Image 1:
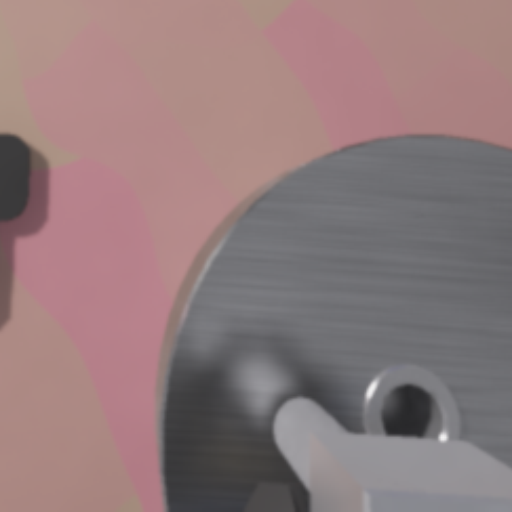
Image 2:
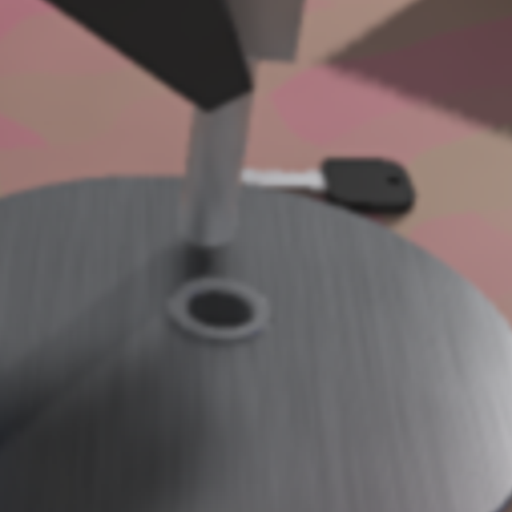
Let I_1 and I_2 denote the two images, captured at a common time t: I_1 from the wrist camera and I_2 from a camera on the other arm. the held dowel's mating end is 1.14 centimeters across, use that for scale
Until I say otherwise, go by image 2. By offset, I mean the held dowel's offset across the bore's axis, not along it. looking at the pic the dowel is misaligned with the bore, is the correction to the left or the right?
to the right
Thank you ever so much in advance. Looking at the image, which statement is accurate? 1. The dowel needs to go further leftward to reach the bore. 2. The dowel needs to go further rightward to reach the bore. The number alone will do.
2
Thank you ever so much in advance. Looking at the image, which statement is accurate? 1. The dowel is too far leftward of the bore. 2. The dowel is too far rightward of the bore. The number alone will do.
1
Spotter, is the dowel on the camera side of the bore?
No
